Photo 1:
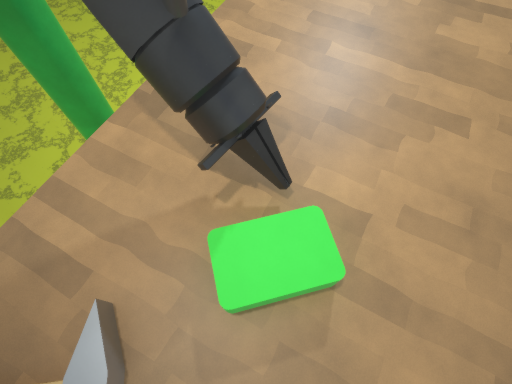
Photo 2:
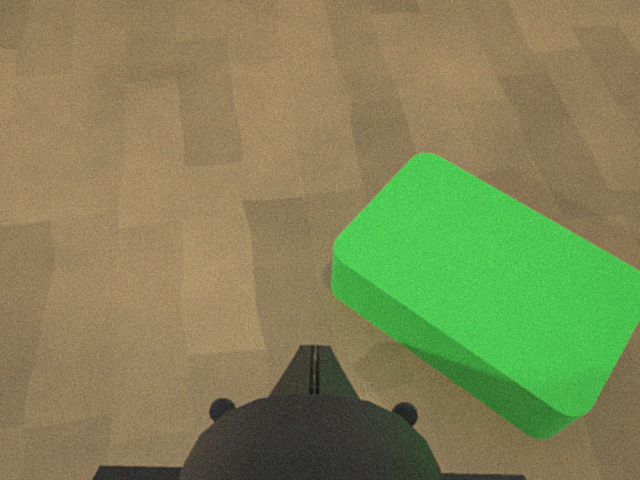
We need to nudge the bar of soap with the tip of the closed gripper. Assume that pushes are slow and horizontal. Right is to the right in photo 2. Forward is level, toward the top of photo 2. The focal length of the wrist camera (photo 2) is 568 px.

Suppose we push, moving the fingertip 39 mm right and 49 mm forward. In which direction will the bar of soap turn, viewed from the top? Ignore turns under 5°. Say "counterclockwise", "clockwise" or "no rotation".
clockwise

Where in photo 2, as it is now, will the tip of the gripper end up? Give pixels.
(427, 223)

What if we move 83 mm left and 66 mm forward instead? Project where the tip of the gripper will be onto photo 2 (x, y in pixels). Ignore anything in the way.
(87, 181)
